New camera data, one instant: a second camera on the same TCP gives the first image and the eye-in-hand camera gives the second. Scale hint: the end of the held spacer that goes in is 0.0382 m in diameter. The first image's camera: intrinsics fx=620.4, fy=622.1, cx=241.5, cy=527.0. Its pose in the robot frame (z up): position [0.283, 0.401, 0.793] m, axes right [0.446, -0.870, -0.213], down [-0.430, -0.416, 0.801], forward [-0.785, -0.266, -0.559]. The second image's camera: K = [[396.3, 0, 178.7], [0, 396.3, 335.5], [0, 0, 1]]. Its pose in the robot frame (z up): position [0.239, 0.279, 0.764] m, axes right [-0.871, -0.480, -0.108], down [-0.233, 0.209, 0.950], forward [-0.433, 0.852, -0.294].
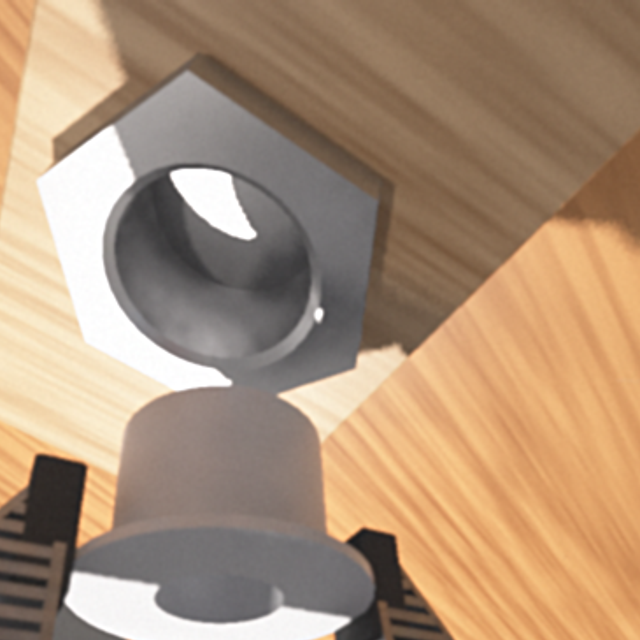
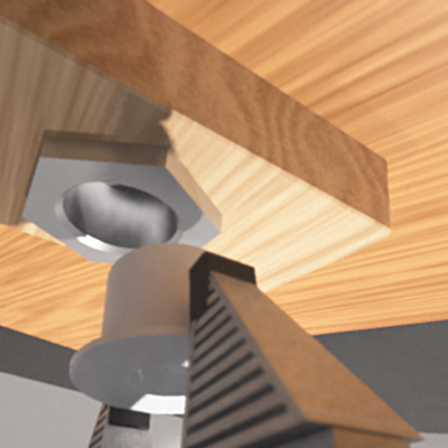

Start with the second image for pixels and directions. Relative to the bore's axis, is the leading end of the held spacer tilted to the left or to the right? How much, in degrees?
left, 4 degrees
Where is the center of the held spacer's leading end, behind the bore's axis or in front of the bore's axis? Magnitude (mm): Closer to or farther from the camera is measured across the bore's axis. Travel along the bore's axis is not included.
in front, 10.0 mm
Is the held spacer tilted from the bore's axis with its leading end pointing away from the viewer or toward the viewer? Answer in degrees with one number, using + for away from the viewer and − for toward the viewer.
13
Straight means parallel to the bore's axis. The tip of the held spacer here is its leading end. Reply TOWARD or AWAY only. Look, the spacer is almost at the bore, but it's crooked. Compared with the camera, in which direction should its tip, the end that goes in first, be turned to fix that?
TOWARD
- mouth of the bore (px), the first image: [209, 282]
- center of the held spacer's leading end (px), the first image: [221, 452]
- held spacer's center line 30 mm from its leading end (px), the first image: [218, 597]
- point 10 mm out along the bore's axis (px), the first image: [195, 314]
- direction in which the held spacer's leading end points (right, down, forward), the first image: [0.00, -0.87, 0.49]
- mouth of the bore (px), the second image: [120, 224]
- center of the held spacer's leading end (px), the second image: [171, 287]
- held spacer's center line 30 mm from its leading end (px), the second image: [170, 379]
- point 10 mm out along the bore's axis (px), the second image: [115, 251]
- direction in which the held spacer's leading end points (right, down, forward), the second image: [0.00, -0.87, 0.49]
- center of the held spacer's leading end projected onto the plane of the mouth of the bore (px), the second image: [179, 218]
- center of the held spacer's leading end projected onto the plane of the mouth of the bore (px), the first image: [247, 370]
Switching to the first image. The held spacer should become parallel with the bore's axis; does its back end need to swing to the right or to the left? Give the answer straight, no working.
left
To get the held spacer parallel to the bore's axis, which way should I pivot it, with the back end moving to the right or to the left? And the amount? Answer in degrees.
left, 13 degrees
